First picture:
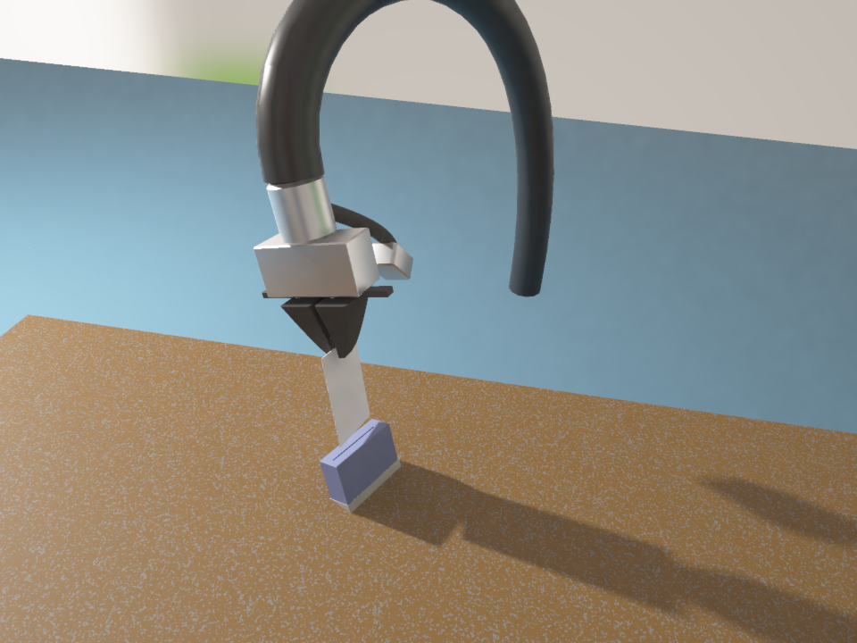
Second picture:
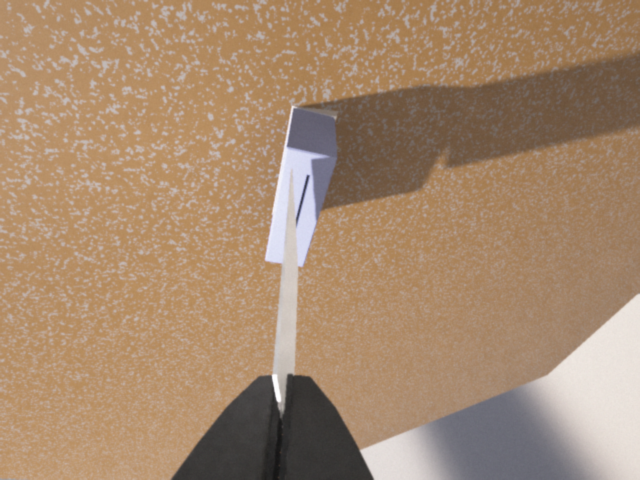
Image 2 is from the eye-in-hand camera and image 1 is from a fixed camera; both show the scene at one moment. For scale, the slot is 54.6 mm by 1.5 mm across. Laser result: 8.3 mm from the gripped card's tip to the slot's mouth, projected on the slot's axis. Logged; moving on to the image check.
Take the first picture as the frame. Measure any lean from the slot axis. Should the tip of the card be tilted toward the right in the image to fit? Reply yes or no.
yes
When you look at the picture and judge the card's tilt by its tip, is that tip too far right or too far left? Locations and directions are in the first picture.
The tip is too far left.
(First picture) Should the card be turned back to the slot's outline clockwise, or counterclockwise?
clockwise
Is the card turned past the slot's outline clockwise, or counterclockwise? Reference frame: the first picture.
counterclockwise
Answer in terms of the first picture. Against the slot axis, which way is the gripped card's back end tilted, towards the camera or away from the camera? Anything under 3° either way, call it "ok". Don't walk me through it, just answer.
ok
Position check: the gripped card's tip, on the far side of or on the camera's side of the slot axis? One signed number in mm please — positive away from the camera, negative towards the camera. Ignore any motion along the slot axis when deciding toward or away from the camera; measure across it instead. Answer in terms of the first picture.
6
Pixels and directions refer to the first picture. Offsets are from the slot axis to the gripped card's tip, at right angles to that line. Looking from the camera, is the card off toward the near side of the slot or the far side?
Far side
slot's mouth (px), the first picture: (354, 443)
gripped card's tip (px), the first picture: (355, 430)
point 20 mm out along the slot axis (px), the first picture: (348, 424)
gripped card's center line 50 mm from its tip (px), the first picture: (345, 382)
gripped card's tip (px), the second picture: (294, 221)
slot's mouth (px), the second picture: (296, 221)
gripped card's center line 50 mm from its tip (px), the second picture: (290, 310)
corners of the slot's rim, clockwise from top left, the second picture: (306, 176), (309, 176), (289, 257), (286, 256)
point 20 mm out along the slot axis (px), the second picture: (294, 250)
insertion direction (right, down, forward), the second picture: [0.01, -0.68, 0.73]
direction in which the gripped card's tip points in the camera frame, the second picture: [-0.02, -0.65, 0.76]
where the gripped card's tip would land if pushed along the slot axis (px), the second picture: (295, 209)
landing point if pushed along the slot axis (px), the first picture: (357, 438)
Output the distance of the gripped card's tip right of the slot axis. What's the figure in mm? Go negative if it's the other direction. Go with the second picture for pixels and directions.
-1
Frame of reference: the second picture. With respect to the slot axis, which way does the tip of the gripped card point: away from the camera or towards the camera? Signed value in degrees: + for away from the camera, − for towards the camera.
3
